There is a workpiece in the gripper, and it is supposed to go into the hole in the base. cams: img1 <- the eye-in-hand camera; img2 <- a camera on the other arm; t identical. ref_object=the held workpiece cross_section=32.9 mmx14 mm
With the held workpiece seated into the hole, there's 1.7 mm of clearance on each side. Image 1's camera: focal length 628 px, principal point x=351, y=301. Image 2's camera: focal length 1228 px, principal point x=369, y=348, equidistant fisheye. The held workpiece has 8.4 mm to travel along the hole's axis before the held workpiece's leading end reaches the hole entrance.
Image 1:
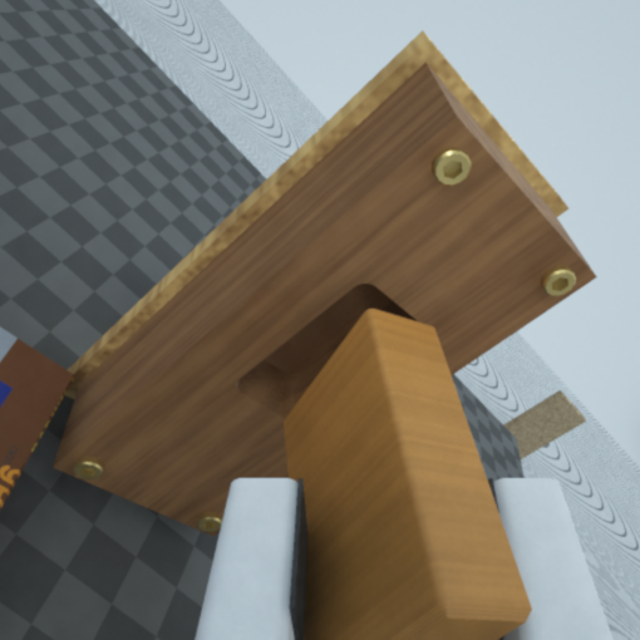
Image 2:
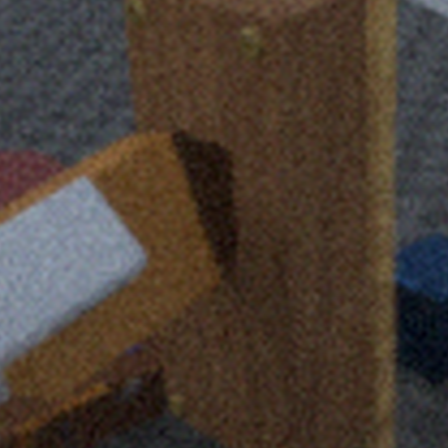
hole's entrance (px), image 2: x=206, y=216
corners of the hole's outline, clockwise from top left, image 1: x=230, y=386, x=365, y=278, x=425, y=327, x=293, y=423
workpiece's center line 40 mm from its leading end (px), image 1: x=400, y=600

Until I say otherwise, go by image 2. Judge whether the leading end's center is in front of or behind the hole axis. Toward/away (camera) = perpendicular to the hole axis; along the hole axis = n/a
in front

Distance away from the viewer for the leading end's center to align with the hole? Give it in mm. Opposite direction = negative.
+3.7
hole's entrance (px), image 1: x=326, y=357

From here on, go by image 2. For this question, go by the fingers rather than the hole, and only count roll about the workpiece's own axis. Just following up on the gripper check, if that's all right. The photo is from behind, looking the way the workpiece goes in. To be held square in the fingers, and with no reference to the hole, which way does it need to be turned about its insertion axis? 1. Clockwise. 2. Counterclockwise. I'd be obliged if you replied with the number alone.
2

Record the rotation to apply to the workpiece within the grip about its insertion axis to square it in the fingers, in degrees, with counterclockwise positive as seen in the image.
+29.5°
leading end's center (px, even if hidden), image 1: x=354, y=373
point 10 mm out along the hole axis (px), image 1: x=330, y=395

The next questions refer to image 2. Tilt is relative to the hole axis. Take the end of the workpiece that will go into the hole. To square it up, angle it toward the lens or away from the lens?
Toward the lens
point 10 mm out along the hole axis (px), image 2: x=171, y=235

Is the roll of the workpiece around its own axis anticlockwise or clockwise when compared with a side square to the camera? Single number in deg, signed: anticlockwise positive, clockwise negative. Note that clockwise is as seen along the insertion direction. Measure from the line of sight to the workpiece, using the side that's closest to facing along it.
-19.5

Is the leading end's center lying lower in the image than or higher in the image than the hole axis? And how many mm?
higher, 4.5 mm

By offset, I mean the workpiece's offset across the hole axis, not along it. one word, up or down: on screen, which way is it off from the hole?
up
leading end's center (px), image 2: x=175, y=207

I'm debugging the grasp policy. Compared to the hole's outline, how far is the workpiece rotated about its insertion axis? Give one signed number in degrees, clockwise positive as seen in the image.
-18.2°

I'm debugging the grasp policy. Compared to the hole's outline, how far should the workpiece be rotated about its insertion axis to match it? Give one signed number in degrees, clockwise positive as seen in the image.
18.2°
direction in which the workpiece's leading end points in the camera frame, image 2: [0.56, -0.49, 0.66]
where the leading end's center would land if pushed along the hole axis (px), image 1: x=349, y=342

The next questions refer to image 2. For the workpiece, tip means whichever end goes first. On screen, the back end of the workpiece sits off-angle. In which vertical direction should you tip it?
Up
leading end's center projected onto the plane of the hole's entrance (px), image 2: x=206, y=192
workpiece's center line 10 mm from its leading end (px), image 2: x=142, y=229

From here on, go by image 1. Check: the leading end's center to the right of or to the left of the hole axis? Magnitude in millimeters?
right, 4.8 mm

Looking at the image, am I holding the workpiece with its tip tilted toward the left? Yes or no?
Yes

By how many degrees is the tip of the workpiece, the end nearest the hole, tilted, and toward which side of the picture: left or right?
2.9° to the left
